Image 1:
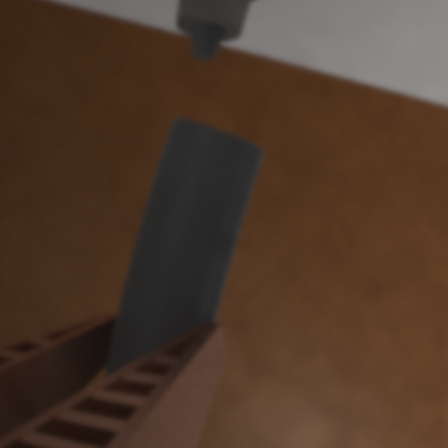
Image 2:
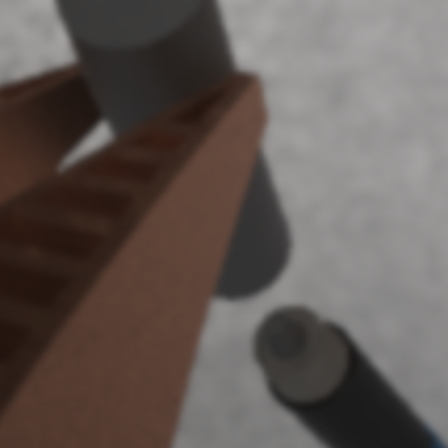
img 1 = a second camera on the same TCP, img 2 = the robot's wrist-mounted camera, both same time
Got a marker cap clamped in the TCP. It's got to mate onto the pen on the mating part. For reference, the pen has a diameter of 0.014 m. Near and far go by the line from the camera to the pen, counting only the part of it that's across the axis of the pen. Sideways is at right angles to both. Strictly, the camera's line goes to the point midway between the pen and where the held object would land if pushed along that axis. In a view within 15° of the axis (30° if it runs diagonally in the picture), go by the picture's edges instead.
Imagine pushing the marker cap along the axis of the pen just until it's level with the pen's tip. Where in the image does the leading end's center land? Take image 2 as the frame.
(270, 290)
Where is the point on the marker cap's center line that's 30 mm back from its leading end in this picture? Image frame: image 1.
(171, 298)
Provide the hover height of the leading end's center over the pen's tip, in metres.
0.013 m
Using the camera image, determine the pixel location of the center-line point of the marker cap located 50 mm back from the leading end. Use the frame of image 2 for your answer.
(143, 18)
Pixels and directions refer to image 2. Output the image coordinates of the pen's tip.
(273, 323)
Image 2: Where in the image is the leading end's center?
(233, 245)
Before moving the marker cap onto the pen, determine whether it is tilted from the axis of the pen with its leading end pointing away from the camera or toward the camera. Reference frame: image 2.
away
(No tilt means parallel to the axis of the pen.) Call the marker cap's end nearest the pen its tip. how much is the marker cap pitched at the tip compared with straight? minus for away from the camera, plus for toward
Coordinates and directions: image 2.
-12°
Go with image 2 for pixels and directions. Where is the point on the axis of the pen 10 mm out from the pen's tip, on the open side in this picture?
(244, 289)
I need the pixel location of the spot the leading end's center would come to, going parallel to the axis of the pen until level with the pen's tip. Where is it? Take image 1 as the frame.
(229, 66)
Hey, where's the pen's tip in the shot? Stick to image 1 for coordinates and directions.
(203, 56)
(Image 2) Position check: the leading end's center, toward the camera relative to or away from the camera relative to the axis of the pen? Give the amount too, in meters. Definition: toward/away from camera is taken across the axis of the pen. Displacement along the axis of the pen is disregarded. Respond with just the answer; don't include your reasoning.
away, 0.005 m
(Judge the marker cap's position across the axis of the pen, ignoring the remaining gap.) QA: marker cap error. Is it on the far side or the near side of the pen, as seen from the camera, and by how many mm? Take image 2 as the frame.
Far side, 5 mm
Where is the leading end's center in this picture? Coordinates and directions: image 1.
(219, 134)
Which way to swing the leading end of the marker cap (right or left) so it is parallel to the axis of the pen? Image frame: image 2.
right
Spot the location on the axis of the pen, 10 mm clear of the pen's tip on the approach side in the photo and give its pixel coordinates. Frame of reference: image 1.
(194, 111)
